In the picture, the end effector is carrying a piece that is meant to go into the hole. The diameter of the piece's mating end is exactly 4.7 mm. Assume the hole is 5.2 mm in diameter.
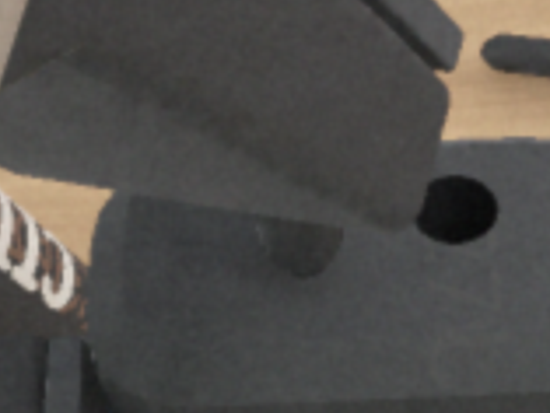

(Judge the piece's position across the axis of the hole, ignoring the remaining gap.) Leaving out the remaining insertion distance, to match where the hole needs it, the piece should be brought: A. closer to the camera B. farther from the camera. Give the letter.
B
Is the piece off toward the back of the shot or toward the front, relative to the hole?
Toward the front
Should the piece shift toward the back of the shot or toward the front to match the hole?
Toward the back
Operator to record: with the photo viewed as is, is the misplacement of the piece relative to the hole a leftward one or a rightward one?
Leftward
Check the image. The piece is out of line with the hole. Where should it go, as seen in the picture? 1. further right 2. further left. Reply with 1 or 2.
1
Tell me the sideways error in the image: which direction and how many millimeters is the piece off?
Left, 8.8 mm
